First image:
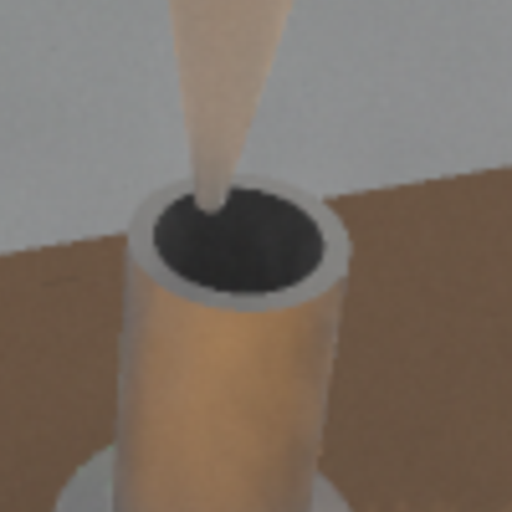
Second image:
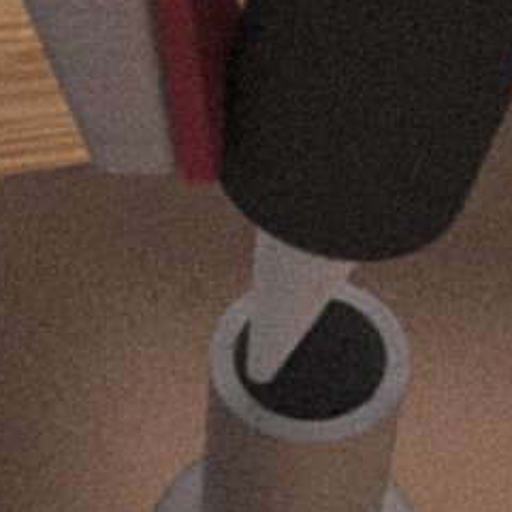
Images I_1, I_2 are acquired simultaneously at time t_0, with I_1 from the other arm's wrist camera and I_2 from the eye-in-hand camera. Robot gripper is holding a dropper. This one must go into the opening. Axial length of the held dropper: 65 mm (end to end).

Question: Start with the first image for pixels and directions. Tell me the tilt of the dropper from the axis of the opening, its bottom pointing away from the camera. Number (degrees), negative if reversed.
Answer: 8
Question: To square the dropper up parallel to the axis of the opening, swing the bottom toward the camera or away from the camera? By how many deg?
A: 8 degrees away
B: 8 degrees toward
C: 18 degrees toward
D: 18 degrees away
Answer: B
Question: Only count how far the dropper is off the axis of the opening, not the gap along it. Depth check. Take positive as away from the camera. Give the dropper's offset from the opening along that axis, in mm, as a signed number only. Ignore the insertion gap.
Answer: +3.6
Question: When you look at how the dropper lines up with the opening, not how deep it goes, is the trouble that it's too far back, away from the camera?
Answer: Yes
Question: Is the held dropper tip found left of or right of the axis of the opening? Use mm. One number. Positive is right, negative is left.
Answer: -2.3
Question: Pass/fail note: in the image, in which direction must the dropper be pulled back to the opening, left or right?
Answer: Right
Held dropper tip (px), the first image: [209, 202]
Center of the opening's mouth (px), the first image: [238, 238]
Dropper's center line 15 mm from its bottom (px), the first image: [224, 48]
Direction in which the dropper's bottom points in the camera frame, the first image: [0.06, 0.68, 0.73]
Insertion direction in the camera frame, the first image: [0.04, 0.78, 0.62]
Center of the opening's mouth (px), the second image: [310, 356]
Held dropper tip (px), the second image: [260, 371]
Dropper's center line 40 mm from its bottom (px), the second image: [385, 34]
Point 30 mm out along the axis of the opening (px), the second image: [342, 106]
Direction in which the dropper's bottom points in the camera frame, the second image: [-0.34, 0.61, 0.71]
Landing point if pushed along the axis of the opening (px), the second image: [260, 373]
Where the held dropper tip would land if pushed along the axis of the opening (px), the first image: [209, 205]
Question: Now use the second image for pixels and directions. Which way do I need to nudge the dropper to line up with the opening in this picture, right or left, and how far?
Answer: Right, 3.7 mm
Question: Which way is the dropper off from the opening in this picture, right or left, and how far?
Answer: Left, 3.7 mm
